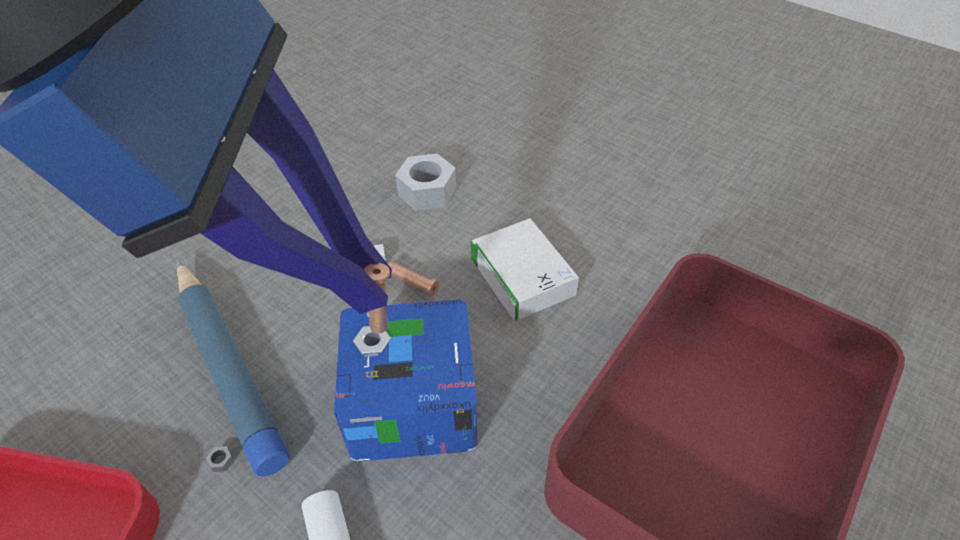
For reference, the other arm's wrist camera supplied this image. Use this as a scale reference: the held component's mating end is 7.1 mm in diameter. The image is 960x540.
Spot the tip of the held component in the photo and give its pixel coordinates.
(378, 327)

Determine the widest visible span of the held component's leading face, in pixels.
18

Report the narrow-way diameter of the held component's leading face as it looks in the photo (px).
13

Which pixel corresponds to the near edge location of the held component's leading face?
(380, 333)

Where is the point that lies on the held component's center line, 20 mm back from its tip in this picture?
(377, 291)

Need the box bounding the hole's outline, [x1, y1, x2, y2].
[363, 331, 380, 345]

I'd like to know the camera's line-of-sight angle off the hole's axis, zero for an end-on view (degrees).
37

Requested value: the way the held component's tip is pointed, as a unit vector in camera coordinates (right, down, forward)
[-0.08, 0.75, 0.66]

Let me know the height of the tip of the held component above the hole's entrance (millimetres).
21.8

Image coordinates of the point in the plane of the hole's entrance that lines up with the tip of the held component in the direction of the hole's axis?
(385, 357)

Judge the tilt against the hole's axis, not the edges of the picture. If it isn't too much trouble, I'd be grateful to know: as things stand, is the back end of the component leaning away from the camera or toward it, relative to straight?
Away

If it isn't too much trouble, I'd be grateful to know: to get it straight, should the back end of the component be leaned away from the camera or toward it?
Toward

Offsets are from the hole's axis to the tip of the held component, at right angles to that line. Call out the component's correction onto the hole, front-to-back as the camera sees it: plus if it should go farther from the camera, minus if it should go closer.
+11.6 mm

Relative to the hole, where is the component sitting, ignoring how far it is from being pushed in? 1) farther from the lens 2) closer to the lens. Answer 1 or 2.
2

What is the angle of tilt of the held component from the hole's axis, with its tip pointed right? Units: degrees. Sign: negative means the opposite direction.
-7

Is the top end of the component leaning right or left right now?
Right
